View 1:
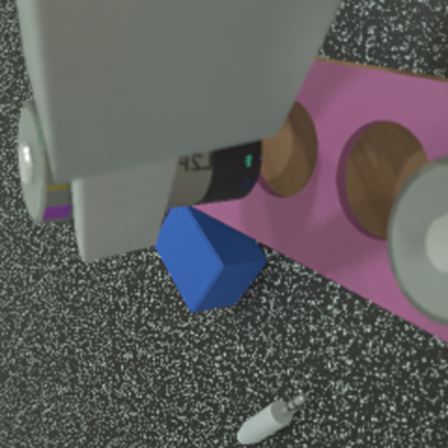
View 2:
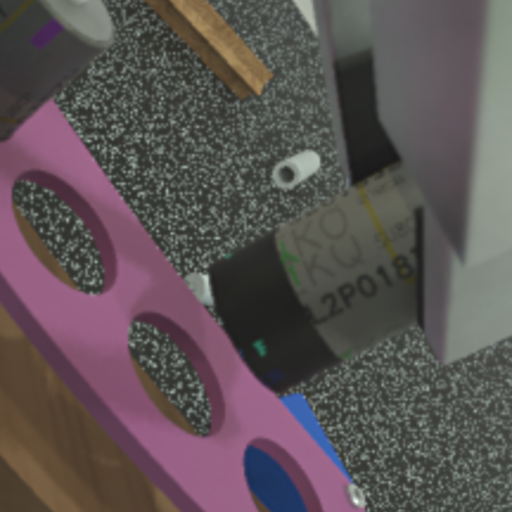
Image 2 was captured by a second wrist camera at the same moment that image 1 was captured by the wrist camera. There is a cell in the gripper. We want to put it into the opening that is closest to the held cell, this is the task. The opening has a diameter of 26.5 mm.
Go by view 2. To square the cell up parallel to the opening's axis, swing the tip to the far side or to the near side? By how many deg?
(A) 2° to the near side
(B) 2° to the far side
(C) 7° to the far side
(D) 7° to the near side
C

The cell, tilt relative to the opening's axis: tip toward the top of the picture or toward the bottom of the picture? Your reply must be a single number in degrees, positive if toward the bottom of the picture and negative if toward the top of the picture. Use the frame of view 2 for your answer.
-5
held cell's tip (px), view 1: (232, 146)
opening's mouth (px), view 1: (280, 147)
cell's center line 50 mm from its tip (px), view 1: (29, 162)
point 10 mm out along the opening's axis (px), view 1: (252, 146)
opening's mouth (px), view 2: (178, 373)
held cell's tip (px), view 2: (246, 328)
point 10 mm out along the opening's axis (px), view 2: (218, 346)
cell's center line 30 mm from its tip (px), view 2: (397, 248)
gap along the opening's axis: 16.7 mm
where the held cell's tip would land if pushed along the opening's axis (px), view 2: (178, 373)
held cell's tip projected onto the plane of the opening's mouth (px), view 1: (280, 147)
